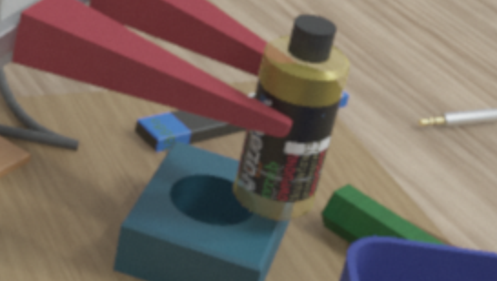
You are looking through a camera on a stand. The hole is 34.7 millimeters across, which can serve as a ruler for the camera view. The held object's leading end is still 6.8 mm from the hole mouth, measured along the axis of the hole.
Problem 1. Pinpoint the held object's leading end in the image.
(272, 198)
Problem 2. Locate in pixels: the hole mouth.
(212, 199)
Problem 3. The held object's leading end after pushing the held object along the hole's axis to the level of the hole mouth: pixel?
(268, 212)
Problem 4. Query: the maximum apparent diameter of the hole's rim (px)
87 px
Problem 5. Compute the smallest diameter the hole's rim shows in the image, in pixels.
49 px
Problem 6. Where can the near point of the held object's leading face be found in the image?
(268, 218)
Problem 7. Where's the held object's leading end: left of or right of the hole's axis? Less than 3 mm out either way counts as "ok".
Right
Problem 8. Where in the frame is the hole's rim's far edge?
(218, 176)
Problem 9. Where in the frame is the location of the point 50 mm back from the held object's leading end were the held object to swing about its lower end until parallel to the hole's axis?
(299, 89)
